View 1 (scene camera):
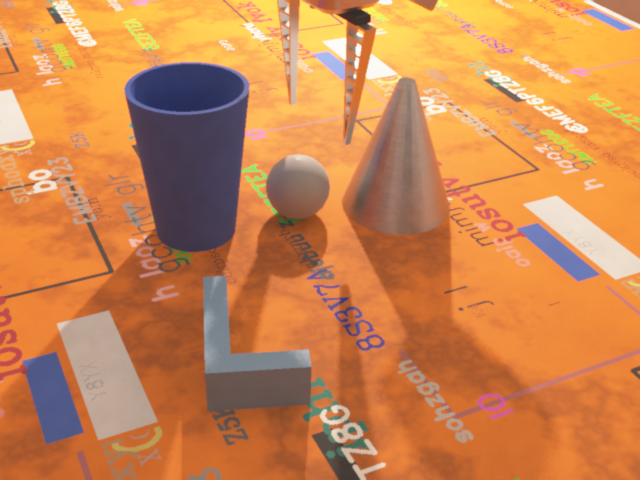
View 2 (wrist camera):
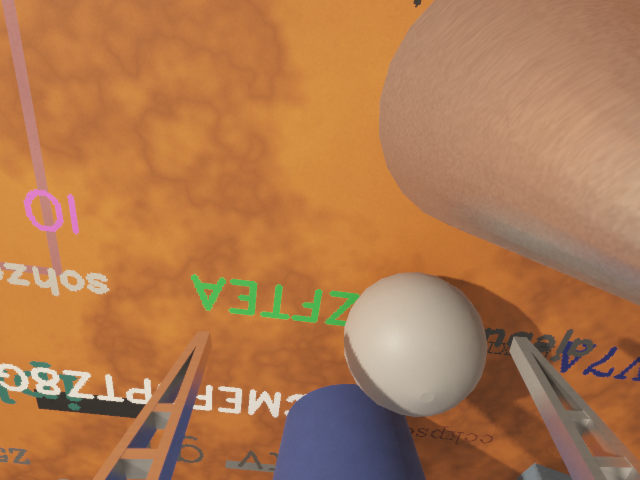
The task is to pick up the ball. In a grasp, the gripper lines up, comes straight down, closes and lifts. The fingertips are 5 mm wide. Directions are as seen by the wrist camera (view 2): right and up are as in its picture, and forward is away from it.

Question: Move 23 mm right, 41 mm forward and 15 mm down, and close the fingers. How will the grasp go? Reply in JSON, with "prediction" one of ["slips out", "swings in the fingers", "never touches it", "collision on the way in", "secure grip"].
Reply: {"prediction": "secure grip"}

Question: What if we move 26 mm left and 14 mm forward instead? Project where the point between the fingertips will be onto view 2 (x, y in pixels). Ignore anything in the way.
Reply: [260, 329]
